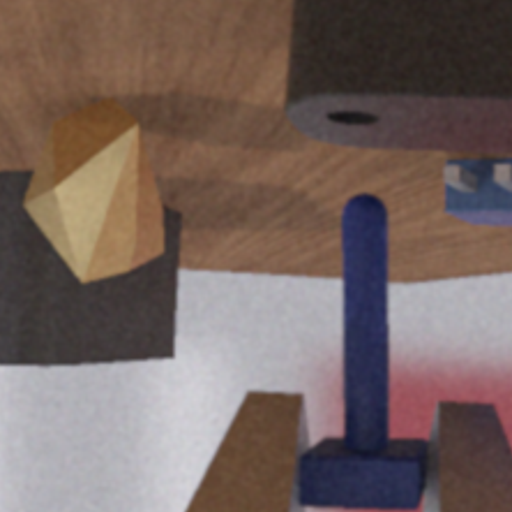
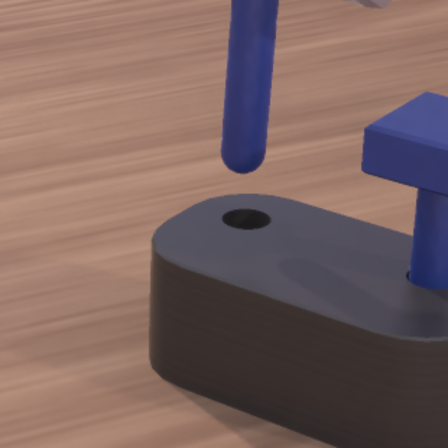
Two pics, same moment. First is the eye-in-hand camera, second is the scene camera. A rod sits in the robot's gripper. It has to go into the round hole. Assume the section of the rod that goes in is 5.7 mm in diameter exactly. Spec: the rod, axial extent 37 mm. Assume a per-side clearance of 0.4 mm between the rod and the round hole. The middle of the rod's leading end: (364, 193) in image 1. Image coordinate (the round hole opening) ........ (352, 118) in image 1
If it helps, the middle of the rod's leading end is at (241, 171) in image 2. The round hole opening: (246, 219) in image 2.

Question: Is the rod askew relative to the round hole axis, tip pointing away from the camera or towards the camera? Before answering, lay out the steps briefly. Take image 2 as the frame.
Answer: If it were straight, the rod would be seen about 66° from end-on
It's seen about 63° from end-on
Its back end leans 66 - 63 = 3° towards the camera, so its tip points away from the camera
So: Away
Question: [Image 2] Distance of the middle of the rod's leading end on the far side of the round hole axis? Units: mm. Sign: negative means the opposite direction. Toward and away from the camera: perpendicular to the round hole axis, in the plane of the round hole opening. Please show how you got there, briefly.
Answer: Image 2: tip at (241, 171), round hole at (246, 219)
Image 1: tip at (364, 193), round hole at (352, 118)
Let g be the gap along the axis, d the offset away from image 2's camera, and s the offset to the right in image 2
s ≈ -0.9 mm
In image 2 it looks 6.1 mm out along the axis: 0.91 g + 0.42 d = 6.1
In image 1 it looks 2.0 mm across the axis (right is positive): -0.69 d + 0.73 s = 2.0
Solving: g = 8.5 mm, d = -3.9 mm
So: -3.9
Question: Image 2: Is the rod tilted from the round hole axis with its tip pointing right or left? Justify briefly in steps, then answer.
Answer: Tip at (241, 171)
20 mm back along its center line: (253, 24)
If it were straight, that would be at (248, 21)
The difference has a component of 4.9 px right
At about 8.23 px/mm, that's 4.9 / 8.23 = 0.6 mm
Its back end leans asin(0.6 / 20) = 2° that way, so its tip points left
So: Left
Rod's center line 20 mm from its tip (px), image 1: (366, 357)
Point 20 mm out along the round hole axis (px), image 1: (343, 284)
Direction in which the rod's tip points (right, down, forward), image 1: [-0.01, -1.00, -0.09]
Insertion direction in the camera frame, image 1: [0.05, -1.00, -0.07]
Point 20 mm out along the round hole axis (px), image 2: (253, 75)
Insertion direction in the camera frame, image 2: [0.01, 0.88, 0.48]
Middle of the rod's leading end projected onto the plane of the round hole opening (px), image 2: (238, 231)
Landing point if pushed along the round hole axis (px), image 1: (368, 126)
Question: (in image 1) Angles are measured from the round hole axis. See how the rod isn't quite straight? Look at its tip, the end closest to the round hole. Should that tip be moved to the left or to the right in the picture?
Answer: Right
